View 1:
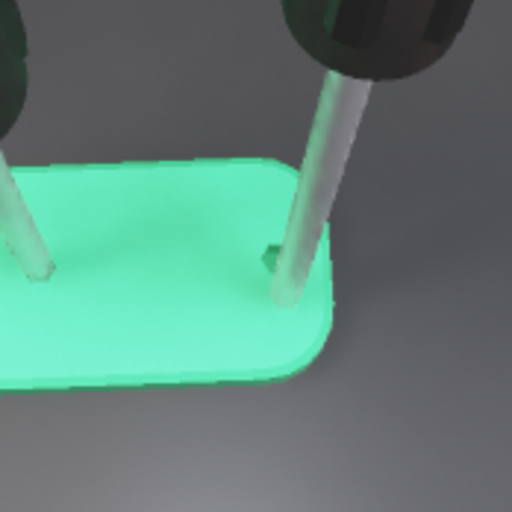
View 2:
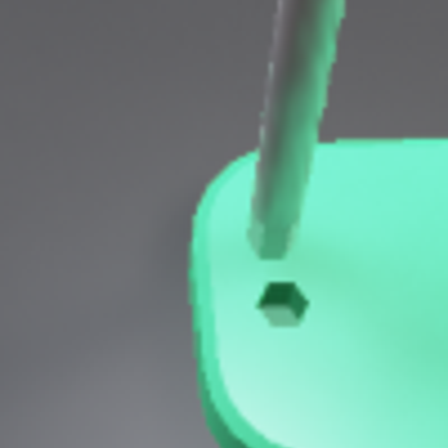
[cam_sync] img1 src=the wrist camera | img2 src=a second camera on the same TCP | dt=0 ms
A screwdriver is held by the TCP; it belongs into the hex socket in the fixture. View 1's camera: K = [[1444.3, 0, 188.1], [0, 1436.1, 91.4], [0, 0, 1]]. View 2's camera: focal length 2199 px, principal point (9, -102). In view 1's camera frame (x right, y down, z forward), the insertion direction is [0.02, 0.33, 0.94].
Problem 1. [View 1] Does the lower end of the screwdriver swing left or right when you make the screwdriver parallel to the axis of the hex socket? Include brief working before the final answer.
Lower end at (285, 295)
50 mm back along its center line: (324, 161)
If it were straight, that would be at (305, 209)
The difference has a component of 20.6 px right
At about 8.81 px/mm, that's 20.6 / 8.81 = 2.3 mm
Its top leans asin(2.3 / 50) = 3° that way, so its lower end points left
Answer: Right

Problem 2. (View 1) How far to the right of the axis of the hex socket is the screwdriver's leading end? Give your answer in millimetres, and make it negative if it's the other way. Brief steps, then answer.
Lower end at (285, 295), hex socket at (277, 258)
Gap along the axis ≈ 1.6 mm
Pushed straight in, it lands at (284, 297)
Its miss has a component of 6.0 px right
Scale that way ≈ 6.8 px/mm
Offset = 6.0 / 6.8 = 0.9 mm
Answer: +0.9

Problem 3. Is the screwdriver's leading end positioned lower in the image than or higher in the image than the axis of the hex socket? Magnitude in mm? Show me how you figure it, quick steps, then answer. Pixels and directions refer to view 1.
Lower end at (285, 295), hex socket at (277, 258)
Gap along the axis ≈ 1.6 mm
Pushed straight in, it lands at (284, 297)
Its miss has a component of 39.3 px toward the bottom of the picture
Scale that way ≈ 6.66 px/mm
Offset = 39.3 / 6.66 = 5.9 mm
Answer: 5.9 mm lower

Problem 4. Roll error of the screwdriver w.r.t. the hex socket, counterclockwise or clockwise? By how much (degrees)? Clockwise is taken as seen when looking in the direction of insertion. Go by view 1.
5° clockwise

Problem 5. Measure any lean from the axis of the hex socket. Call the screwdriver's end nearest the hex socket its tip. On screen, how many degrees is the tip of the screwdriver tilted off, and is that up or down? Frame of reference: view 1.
7°, down
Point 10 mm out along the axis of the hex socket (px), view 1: (280, 242)
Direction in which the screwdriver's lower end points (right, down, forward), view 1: [-0.03, 0.44, 0.90]
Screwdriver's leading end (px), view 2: (271, 239)
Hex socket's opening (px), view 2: (283, 304)
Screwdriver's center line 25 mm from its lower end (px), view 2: (287, 146)
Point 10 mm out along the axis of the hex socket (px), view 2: (293, 259)
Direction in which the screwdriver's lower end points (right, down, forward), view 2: [0.05, 0.46, 0.89]
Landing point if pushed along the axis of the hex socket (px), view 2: (269, 246)

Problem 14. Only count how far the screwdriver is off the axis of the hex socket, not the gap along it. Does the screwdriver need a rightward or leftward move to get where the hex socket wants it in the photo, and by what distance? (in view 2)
Rightward, 2.4 mm

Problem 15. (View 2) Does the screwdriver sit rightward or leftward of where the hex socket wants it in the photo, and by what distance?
Leftward, 2.4 mm
